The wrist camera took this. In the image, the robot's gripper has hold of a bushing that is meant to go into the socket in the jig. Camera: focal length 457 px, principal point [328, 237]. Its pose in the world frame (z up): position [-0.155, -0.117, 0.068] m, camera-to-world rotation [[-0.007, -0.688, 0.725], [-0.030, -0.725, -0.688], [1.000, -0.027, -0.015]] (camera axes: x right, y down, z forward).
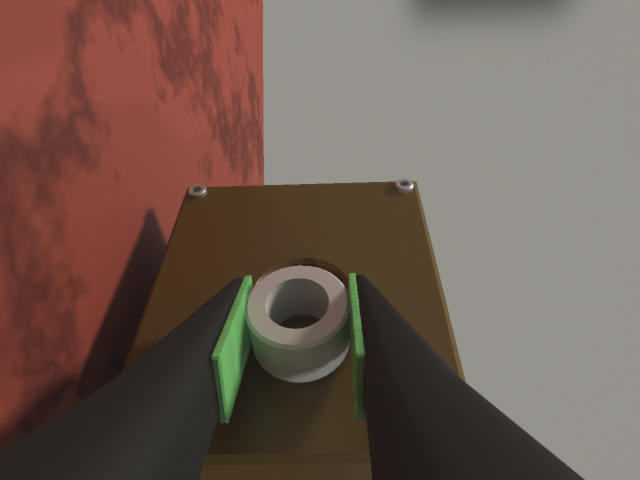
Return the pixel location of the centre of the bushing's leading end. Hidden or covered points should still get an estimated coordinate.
[301, 338]
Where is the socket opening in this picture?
[302, 294]
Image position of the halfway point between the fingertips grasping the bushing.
[301, 300]
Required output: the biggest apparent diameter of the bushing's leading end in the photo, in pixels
97 px
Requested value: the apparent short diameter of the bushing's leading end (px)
81 px
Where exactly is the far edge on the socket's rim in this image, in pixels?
[298, 261]
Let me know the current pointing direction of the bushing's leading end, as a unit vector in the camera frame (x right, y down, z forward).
[0.03, 0.72, 0.69]
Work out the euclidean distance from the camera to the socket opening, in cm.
12.9 cm
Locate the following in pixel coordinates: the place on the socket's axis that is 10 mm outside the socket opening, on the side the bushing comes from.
[299, 270]
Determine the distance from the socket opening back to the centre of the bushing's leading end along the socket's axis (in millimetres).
2 mm
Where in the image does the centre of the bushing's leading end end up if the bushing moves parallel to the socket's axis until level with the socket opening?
[302, 341]
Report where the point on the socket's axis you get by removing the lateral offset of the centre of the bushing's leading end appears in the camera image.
[301, 290]
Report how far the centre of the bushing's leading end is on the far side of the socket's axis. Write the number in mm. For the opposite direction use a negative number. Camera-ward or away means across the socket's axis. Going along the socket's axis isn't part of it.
-15
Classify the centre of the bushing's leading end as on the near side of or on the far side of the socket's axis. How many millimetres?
Near side, 15 mm
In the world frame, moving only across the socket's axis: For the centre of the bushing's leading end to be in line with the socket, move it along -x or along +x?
+x
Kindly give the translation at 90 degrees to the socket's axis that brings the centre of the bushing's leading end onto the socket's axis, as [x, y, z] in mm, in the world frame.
[15.5, 0.0, -0.5]
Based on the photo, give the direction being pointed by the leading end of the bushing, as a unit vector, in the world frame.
[0.00, -1.00, 0.00]
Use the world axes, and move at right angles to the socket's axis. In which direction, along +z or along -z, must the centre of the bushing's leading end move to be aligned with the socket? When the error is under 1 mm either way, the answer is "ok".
ok
